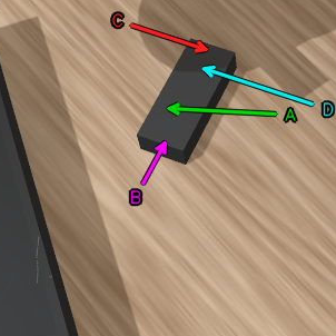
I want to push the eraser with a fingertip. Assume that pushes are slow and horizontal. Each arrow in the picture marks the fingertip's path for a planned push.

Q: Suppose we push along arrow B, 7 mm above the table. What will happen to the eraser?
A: It slides along with almost no turn.
